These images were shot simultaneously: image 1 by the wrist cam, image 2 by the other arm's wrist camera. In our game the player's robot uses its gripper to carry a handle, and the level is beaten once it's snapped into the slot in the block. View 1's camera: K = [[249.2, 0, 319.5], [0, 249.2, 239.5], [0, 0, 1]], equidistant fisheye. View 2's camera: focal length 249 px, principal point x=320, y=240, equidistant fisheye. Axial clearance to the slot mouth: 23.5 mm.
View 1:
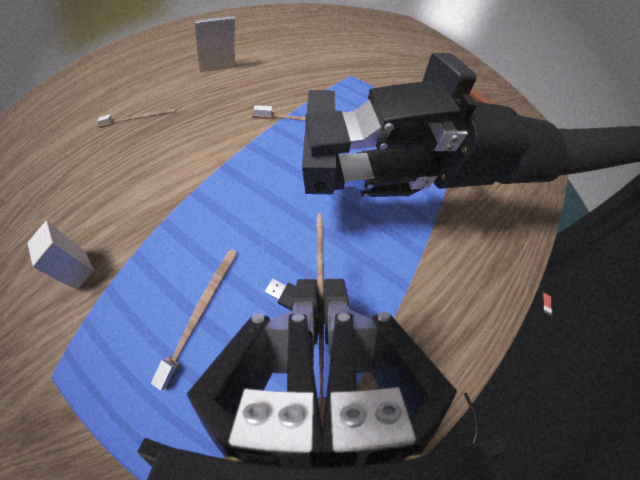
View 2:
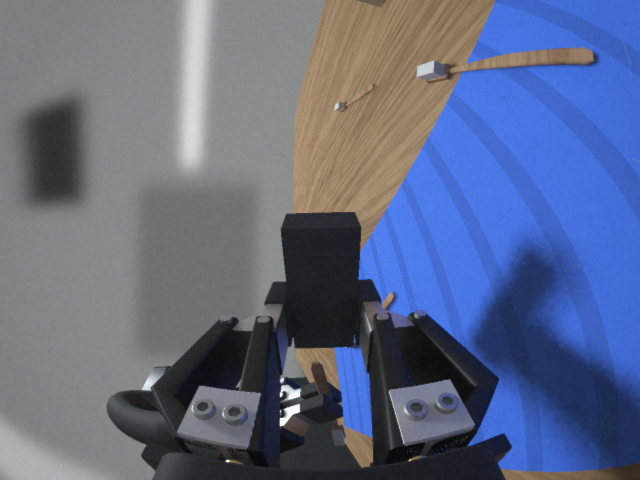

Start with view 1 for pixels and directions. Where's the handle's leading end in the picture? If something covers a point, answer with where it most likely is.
x=319, y=214
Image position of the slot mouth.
x=320, y=186
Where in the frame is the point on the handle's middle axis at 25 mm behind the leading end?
x=320, y=262
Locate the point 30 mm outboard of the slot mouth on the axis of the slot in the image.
x=318, y=233
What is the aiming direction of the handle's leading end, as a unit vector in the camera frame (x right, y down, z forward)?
[-0.01, -0.99, 0.16]
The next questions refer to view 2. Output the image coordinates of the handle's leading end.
x=315, y=362
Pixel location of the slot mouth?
x=333, y=336
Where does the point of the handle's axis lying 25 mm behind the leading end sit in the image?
x=322, y=384
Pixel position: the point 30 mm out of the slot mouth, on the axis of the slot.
x=333, y=367
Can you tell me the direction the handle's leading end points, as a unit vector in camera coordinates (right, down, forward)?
[-0.18, -0.91, -0.38]
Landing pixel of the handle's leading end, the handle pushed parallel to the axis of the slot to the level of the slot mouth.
x=313, y=337
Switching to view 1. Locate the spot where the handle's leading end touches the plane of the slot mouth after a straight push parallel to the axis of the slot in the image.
x=321, y=177
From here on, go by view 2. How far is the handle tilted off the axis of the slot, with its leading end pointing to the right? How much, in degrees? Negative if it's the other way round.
-9
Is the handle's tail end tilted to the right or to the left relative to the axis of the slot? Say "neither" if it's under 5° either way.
Right
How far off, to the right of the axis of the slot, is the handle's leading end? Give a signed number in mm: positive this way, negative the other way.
-11
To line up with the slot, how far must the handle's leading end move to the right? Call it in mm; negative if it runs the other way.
11
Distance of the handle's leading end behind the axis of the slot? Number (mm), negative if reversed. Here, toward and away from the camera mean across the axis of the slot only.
-1
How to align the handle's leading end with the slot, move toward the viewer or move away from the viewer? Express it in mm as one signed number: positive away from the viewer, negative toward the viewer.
1
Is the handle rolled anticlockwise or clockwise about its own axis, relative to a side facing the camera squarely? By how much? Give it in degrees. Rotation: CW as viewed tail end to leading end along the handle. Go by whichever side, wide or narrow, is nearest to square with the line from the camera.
Anticlockwise, 13°
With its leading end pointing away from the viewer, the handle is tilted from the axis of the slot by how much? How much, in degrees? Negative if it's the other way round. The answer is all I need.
2
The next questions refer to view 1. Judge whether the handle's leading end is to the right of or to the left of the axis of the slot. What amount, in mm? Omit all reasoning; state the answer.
0 mm
